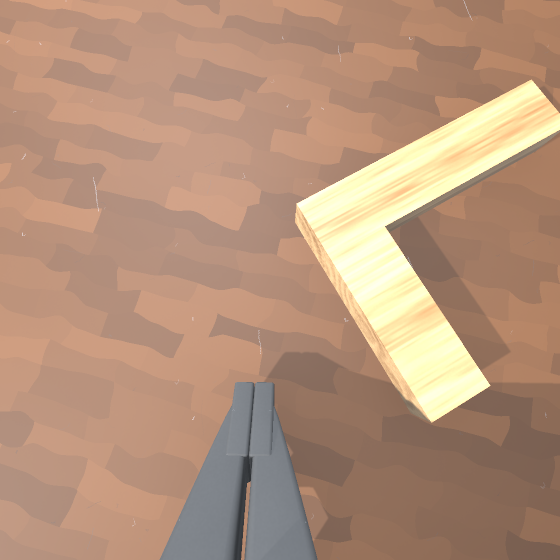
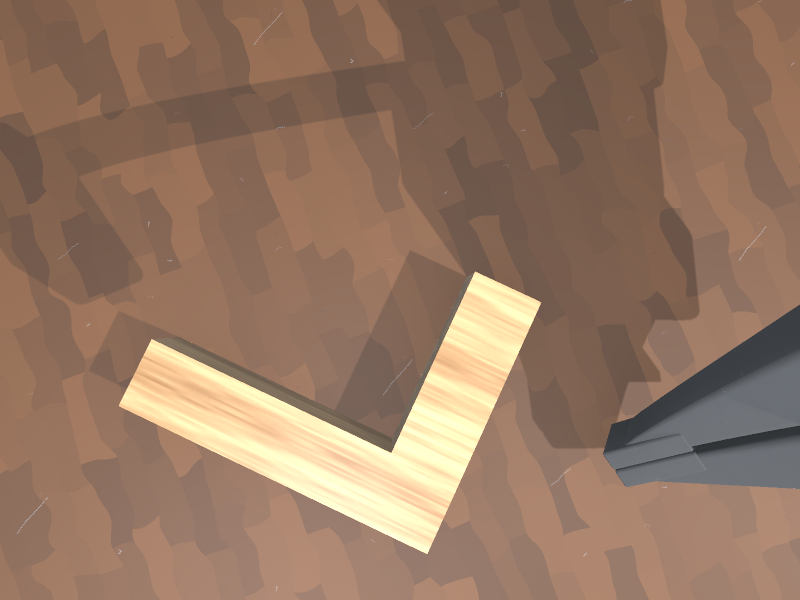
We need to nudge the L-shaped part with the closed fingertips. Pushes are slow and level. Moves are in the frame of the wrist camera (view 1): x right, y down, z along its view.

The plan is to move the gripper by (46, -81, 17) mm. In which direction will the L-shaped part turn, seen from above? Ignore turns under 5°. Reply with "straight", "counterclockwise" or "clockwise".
clockwise
